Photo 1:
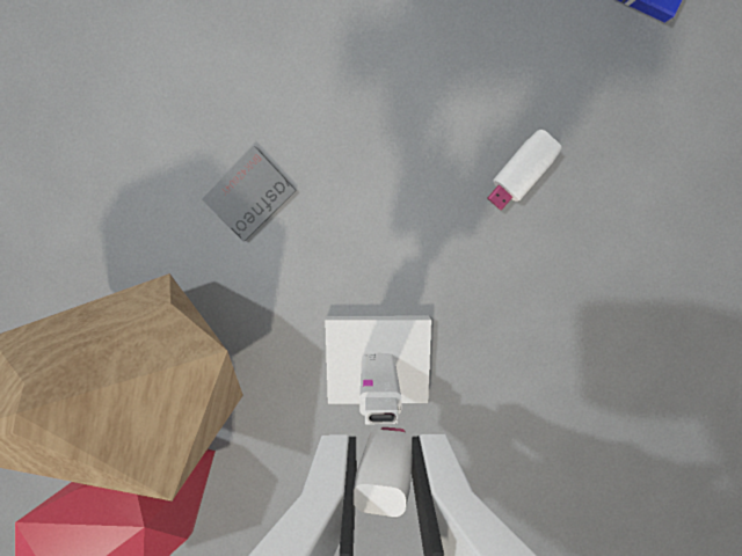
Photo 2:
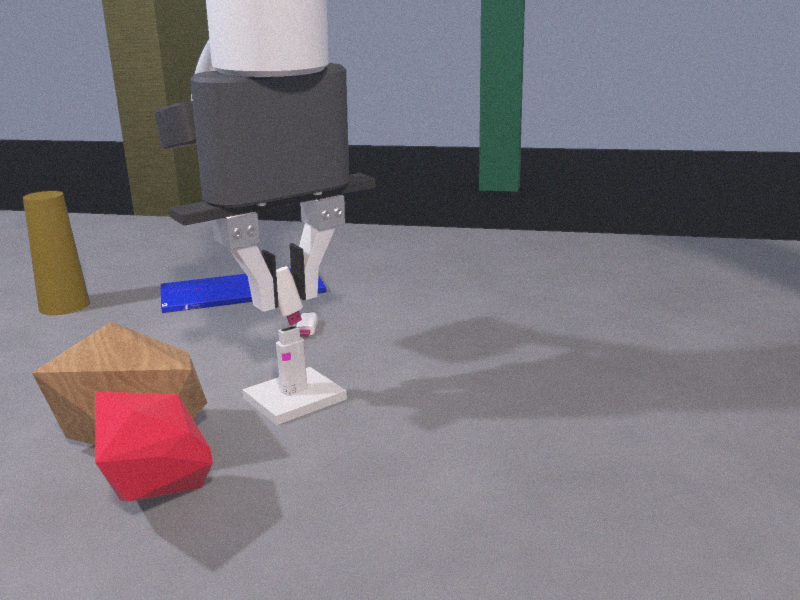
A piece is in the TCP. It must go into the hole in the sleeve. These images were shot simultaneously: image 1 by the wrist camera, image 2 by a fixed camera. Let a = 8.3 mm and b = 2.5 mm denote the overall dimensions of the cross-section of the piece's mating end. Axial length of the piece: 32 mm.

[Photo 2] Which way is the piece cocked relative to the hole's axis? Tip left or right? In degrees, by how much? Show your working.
Tip at (295, 322)
30 mm back along its center line: (279, 274)
If it were straight, that would be at (291, 273)
The difference has a component of 12.9 px left
At about 1.79 px/mm, that's 12.9 / 1.79 = 7.2 mm
Its tail end leans asin(7.2 / 30) = 14° that way, so its tip points right
=> Right, 14°

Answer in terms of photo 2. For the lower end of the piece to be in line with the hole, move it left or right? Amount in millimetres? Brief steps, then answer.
Tip at (295, 322), hole at (288, 328)
Gap along the axis ≈ 3.6 mm
Pushed straight in, it lands at (296, 328)
Its miss has a component of 7.5 px right
Scale that way ≈ 1.75 px/mm
Offset = 7.5 / 1.75 = 4.3 mm
=> Left, 4.3 mm

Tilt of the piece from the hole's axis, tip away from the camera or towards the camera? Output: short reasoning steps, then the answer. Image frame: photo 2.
Tip at (295, 322)
30 mm back along its center line: (279, 274)
If it were straight, that would be at (291, 273)
The difference has a component of 1.4 px away from the camera
At about 0.58 px/mm, that's 1.4 / 0.58 = 2.4 mm
Its tail end leans asin(2.4 / 30) = 5° that way, so its tip points towards the camera
=> Towards
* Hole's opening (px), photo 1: (381, 417)
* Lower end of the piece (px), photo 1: (393, 430)
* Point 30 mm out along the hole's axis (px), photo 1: (386, 494)
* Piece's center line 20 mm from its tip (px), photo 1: (385, 467)
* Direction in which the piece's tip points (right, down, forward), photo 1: [0.17, -0.02, 0.99]
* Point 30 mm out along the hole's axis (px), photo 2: (284, 279)
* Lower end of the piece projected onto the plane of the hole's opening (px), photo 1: (392, 423)

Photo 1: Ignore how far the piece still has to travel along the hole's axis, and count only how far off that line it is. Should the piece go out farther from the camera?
No

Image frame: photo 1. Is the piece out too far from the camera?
Yes
